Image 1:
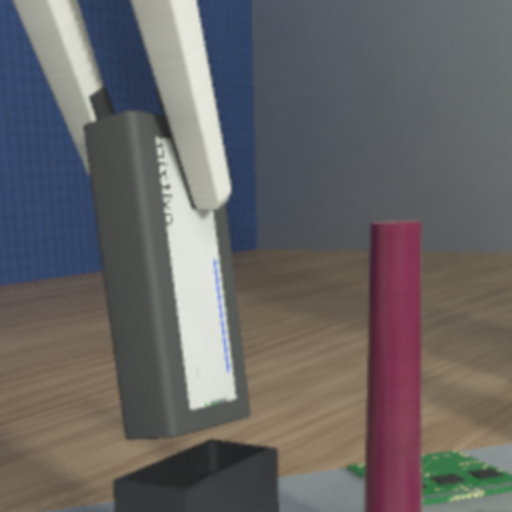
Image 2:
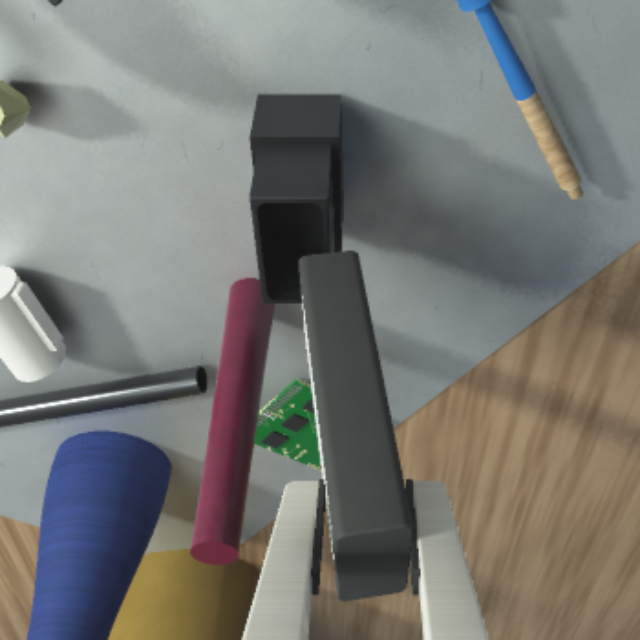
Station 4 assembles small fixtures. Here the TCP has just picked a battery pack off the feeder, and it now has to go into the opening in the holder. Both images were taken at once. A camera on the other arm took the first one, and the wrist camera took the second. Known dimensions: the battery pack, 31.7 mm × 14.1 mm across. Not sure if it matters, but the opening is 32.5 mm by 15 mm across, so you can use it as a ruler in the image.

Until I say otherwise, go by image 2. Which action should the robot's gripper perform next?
Tilt the battery pack's tail end 9° to the left and 3° nearer to the camera, pivoting on its tip. Shift the battery pack 9.7 mm to the left and 9.0 mm nearer to the camera. Then guide it straight in.
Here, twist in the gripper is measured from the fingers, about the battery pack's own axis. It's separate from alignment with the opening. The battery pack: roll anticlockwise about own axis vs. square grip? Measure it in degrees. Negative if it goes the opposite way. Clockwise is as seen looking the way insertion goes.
0
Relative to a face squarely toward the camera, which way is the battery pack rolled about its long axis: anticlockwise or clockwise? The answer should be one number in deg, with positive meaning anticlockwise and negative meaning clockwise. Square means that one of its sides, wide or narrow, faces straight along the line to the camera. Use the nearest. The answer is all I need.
-4
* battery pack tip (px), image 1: [190, 428]
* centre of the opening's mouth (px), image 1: [198, 462]
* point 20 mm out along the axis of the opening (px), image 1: [195, 369]
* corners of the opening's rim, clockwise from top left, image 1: [122, 478], [212, 440], [268, 447], [183, 488]
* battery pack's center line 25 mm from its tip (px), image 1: [176, 316]
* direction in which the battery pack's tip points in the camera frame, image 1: [0.12, 0.99, 0.10]
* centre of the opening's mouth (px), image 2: [293, 254]
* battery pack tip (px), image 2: [330, 295]
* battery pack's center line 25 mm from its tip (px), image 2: [343, 381]
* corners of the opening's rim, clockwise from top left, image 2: [256, 202], [321, 202], [326, 300], [267, 300]
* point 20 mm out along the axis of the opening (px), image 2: [286, 316]
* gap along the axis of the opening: 4.2 mm
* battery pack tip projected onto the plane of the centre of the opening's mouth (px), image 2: [330, 283]
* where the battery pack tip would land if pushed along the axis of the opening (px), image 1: [191, 446]
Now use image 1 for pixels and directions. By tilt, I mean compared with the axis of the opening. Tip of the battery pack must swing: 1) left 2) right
1
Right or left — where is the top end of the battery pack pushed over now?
It is pushed over to the left.
